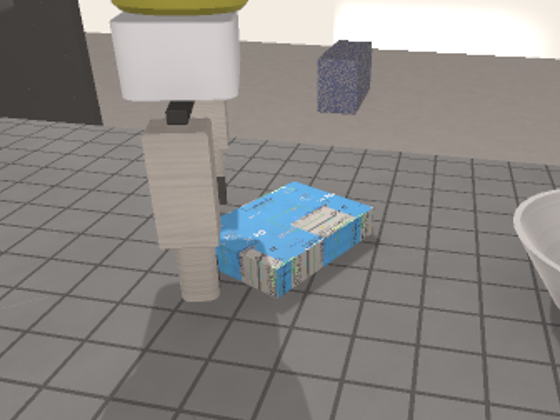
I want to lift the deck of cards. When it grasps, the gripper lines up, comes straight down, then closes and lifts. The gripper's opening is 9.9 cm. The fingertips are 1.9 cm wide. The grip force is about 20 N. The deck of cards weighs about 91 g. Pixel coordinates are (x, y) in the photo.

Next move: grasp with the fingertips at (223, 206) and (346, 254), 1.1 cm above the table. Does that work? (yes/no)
yes
